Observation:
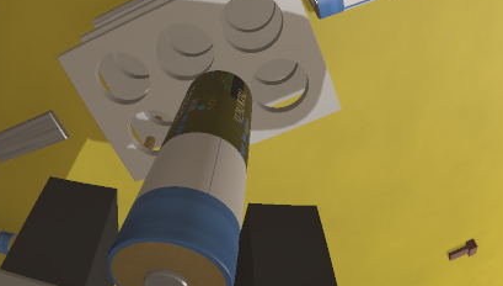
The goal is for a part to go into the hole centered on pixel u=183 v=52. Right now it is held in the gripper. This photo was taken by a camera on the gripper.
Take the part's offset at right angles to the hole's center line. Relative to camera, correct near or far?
Near

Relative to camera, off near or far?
Far

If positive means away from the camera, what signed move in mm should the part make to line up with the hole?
-3.7 mm

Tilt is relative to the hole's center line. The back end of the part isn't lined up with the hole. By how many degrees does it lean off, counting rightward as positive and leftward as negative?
-5°

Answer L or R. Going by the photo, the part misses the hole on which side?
R

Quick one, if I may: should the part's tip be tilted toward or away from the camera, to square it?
Toward

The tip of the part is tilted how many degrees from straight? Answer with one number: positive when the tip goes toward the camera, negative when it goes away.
-2°
